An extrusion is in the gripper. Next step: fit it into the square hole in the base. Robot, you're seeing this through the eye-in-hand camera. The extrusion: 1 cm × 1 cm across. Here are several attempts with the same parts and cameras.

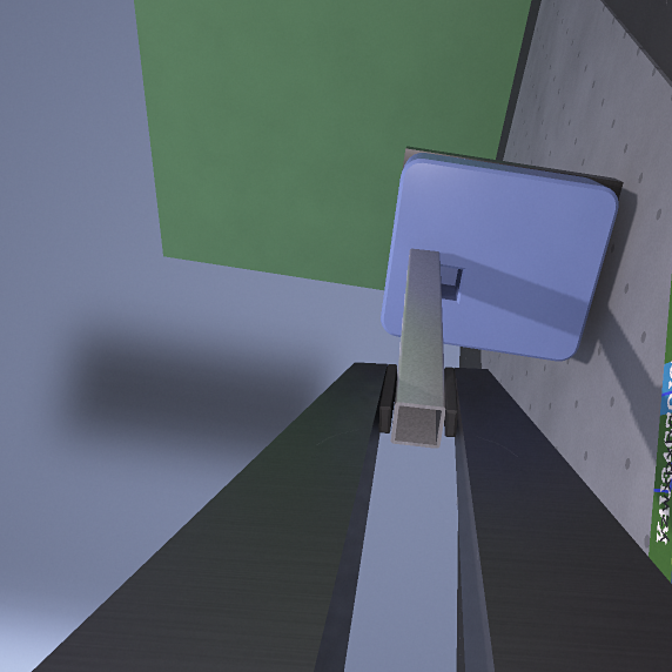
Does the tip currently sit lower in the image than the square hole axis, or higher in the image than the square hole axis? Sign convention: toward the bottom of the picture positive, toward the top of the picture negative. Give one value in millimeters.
-7.1
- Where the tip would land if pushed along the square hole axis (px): (423, 262)

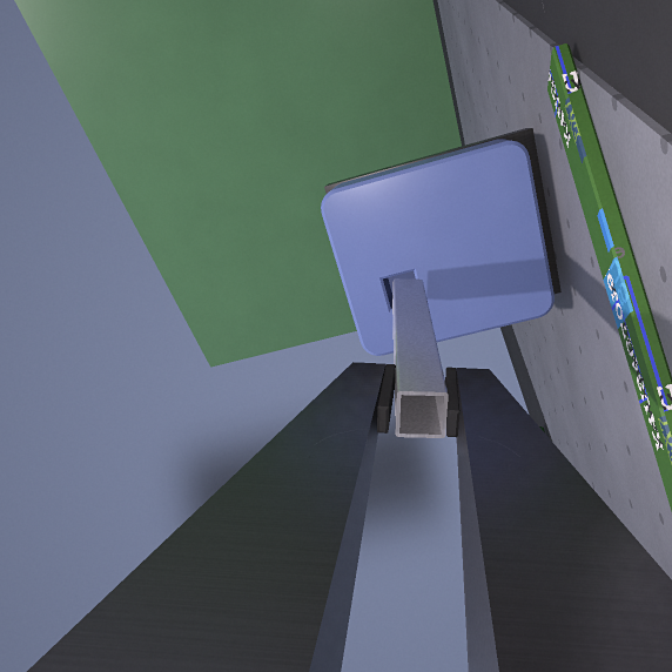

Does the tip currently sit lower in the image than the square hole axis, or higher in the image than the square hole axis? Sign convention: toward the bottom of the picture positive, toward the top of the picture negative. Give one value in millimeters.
-0.7
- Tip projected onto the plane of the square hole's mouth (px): (407, 288)

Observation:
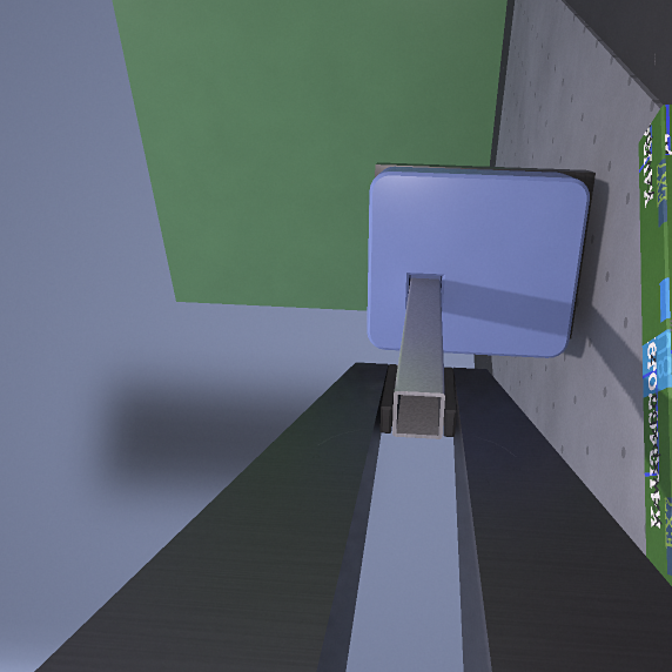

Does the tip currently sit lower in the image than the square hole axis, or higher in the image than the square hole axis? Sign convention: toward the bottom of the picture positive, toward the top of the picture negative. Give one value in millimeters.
0.0
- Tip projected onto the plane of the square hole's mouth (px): (424, 292)

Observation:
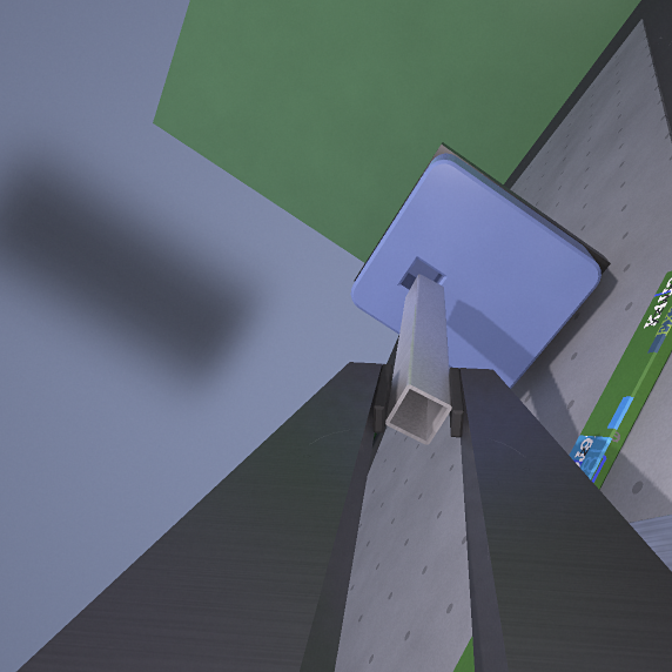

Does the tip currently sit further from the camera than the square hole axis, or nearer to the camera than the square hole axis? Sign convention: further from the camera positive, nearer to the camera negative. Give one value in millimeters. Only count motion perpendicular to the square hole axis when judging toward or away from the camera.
1.0
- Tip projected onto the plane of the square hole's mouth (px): (426, 284)

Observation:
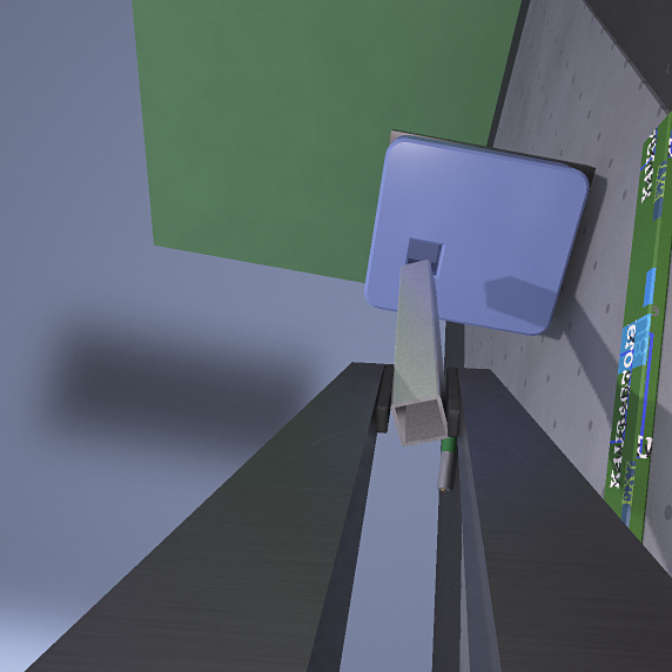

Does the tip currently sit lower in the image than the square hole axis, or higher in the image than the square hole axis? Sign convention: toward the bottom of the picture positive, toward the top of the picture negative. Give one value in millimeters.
2.2
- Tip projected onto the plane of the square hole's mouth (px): (418, 264)

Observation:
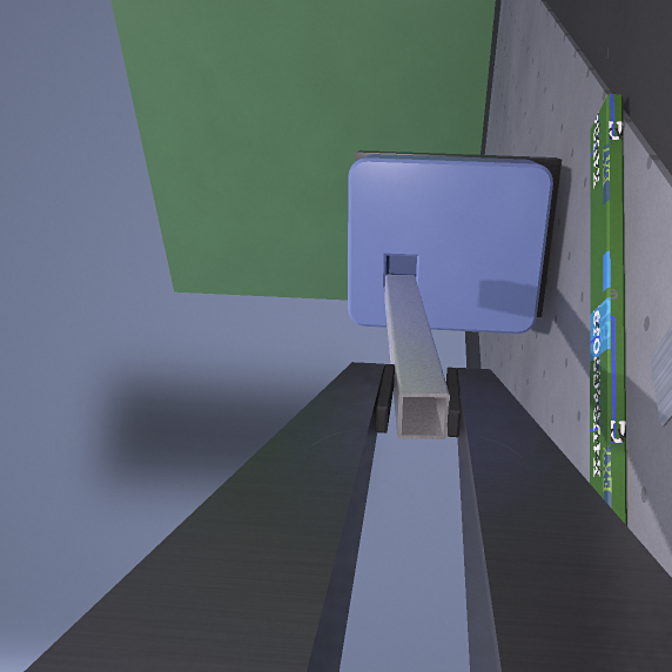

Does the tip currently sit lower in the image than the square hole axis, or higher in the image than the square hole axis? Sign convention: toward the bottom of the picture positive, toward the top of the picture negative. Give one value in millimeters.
1.8
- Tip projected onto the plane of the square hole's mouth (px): (402, 276)

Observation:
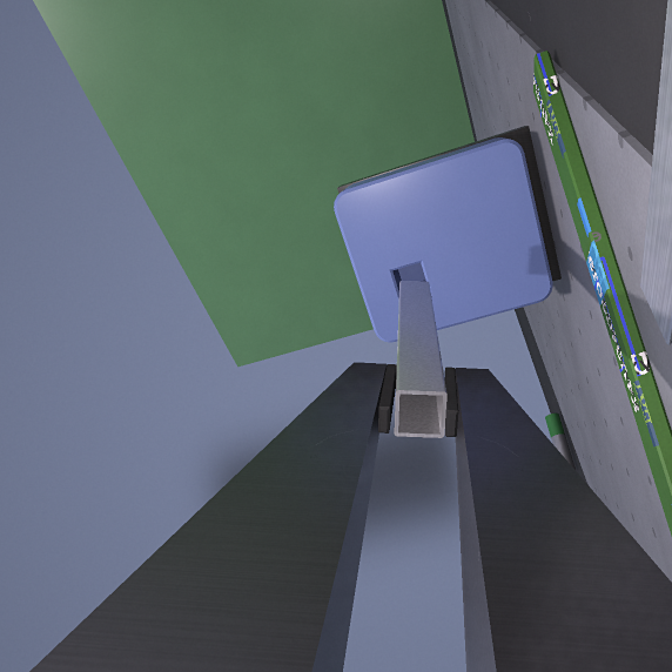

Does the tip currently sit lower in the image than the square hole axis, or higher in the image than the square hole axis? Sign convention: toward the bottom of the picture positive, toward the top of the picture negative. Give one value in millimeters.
-1.2
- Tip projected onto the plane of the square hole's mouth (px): (415, 278)
